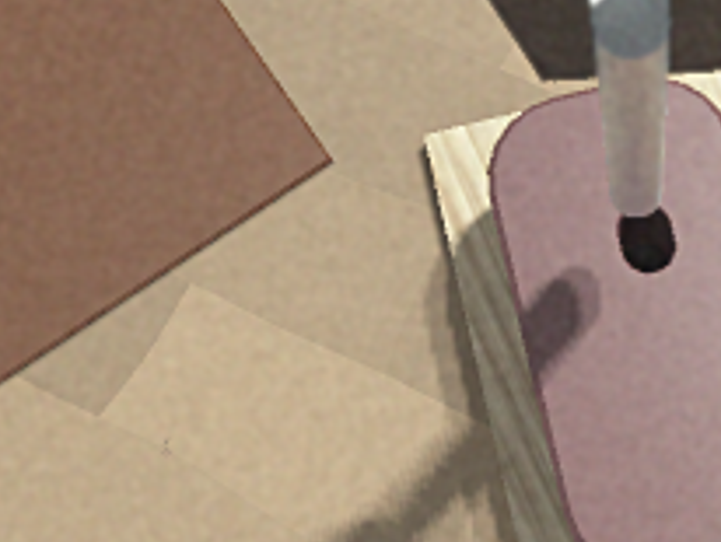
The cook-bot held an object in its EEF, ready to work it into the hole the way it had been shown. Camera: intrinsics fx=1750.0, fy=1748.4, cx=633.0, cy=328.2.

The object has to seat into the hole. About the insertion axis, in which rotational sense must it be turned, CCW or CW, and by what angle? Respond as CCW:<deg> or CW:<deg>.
CCW:11
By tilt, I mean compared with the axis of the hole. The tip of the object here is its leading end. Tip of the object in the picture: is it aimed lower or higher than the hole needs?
higher
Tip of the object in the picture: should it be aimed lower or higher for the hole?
lower
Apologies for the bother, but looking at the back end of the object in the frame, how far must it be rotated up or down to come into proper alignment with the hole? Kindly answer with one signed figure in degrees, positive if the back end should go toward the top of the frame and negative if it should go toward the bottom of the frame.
+4°
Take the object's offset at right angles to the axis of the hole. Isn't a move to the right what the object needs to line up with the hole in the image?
Yes
